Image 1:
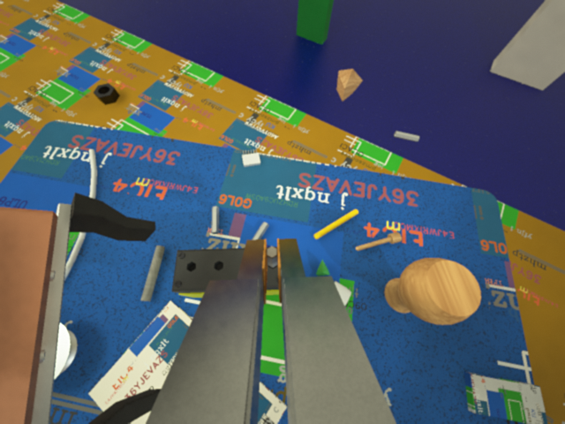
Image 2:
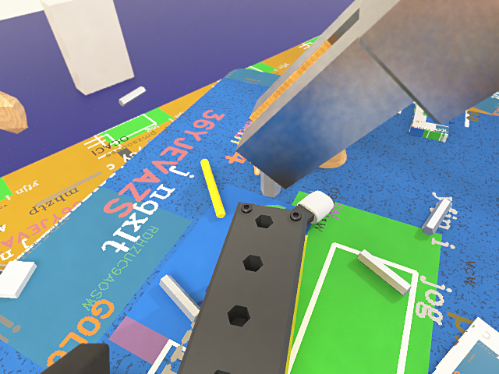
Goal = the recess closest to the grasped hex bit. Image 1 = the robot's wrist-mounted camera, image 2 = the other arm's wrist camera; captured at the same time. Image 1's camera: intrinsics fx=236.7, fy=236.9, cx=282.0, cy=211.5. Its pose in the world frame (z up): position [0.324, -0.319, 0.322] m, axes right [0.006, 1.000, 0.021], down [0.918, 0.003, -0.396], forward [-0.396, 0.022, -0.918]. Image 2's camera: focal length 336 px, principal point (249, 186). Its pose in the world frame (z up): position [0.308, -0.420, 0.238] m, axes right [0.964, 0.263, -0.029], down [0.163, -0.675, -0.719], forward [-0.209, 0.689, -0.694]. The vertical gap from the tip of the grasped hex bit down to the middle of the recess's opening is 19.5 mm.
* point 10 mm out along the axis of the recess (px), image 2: (264, 206)
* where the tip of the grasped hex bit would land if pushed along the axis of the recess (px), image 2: (269, 221)
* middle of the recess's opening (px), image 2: (264, 221)
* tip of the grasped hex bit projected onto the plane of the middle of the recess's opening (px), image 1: (273, 267)

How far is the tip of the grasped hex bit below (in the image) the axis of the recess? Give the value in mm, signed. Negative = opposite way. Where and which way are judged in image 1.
2.6

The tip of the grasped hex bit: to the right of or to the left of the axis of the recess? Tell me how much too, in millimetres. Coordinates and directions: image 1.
right, 0.4 mm
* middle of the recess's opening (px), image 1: (272, 263)
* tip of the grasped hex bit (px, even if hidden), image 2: (270, 191)
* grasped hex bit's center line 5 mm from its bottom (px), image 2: (270, 182)
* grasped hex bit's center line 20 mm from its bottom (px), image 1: (272, 256)
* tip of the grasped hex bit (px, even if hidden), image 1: (272, 262)
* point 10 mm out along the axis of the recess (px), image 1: (272, 261)
